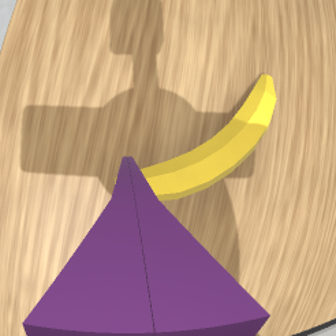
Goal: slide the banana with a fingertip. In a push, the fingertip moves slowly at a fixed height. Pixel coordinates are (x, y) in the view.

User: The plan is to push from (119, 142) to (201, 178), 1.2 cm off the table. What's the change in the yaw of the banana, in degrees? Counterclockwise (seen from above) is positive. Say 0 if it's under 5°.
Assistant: 25
